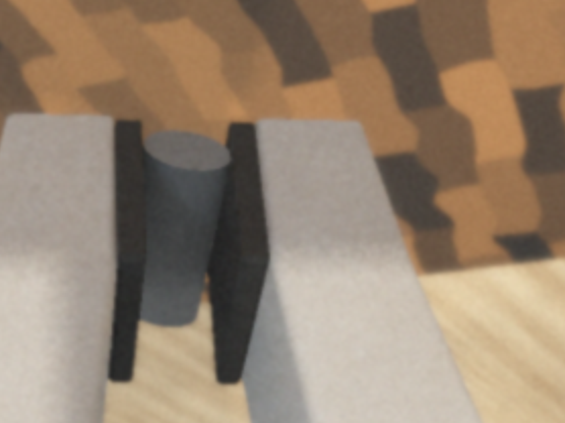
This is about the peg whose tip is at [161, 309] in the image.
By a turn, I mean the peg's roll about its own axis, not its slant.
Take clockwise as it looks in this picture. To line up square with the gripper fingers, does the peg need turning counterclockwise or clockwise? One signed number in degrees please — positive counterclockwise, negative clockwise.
12

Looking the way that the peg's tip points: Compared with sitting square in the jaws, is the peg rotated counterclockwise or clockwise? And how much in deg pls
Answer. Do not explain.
clockwise, 12 degrees

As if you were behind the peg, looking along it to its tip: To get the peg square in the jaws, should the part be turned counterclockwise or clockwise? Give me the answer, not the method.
counterclockwise

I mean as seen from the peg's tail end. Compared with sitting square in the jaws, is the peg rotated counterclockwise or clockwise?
clockwise

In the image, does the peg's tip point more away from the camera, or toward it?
away
